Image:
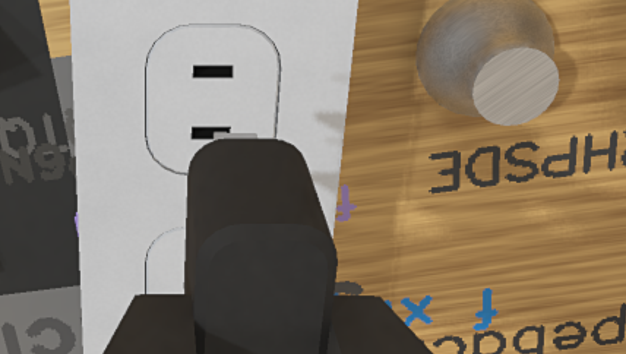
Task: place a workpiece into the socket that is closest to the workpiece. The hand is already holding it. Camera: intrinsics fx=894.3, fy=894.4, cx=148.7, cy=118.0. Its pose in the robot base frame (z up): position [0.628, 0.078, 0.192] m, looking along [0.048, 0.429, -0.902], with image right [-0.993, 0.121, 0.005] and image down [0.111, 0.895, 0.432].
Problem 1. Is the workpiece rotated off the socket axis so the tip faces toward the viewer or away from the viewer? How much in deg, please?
0°
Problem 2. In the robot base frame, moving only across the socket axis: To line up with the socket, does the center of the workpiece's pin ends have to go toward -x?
No
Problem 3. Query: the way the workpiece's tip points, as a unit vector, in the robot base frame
[0.00, 0.00, -1.00]
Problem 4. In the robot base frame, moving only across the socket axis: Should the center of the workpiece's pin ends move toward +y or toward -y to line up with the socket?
+y
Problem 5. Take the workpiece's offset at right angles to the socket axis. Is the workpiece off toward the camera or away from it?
toward
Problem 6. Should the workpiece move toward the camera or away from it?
away
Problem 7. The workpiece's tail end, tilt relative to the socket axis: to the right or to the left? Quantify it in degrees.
0°
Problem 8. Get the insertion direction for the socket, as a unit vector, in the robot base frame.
[0.00, 0.00, -1.00]
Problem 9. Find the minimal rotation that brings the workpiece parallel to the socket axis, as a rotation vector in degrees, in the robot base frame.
[0, 0, 0]
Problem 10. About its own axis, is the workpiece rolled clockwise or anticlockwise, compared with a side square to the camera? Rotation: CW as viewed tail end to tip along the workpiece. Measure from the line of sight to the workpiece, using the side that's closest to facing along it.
Clockwise
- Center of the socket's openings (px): (211, 102)
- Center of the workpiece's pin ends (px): (232, 173)
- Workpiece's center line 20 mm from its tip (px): (246, 246)
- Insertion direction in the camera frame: [-0.01, -0.43, 0.90]
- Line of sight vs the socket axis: 25°
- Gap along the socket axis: 33.9 mm
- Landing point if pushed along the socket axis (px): (216, 85)
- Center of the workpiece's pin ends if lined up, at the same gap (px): (226, 193)
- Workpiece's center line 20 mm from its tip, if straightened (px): (246, 246)
